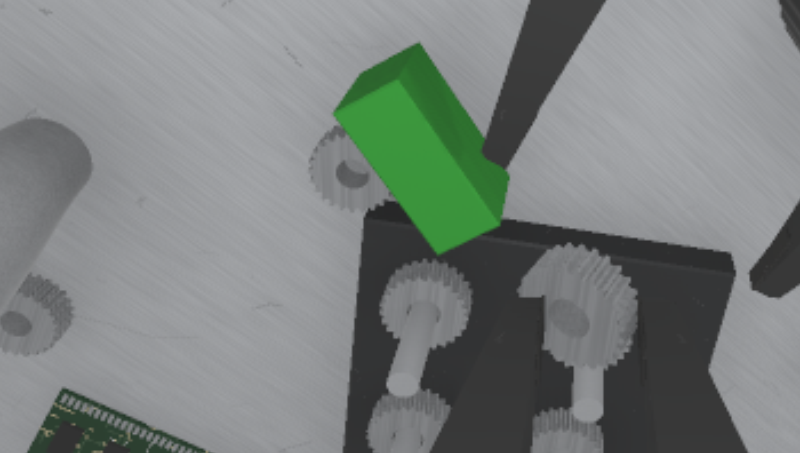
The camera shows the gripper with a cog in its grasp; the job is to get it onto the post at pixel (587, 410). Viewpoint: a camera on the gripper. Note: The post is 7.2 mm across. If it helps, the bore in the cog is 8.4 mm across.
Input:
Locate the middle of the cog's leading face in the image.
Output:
[586, 294]
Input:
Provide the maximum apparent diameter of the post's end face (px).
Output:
31
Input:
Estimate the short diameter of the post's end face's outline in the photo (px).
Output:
24
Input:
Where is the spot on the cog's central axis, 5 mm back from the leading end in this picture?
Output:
[574, 310]
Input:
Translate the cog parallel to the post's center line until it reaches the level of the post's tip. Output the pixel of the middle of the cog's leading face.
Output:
[587, 247]
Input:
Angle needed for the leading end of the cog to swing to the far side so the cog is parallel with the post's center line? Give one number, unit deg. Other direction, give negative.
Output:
2
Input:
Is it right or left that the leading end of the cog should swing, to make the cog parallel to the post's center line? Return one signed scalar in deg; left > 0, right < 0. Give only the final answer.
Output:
25
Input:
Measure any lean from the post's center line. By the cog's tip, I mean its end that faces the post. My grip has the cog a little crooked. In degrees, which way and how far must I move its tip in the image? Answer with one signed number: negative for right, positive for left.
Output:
25°
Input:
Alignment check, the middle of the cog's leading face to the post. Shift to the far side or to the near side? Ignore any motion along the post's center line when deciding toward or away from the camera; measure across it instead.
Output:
far side
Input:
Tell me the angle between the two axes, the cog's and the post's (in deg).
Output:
26
